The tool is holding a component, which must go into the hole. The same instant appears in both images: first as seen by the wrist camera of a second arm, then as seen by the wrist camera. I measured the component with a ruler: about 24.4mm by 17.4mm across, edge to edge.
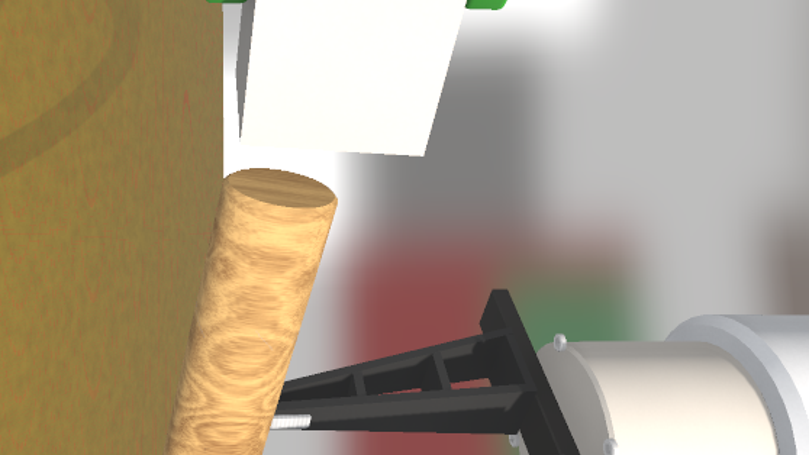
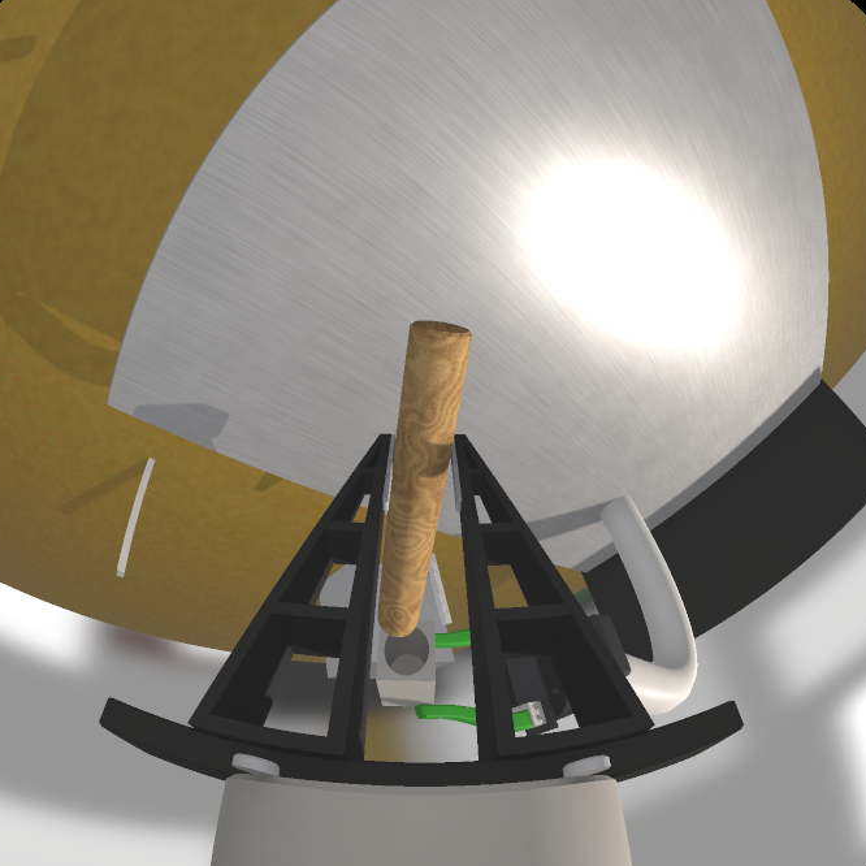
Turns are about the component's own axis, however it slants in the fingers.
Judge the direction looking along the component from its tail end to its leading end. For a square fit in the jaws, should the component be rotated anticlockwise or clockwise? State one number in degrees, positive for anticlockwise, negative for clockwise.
1
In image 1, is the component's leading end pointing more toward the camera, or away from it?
Toward
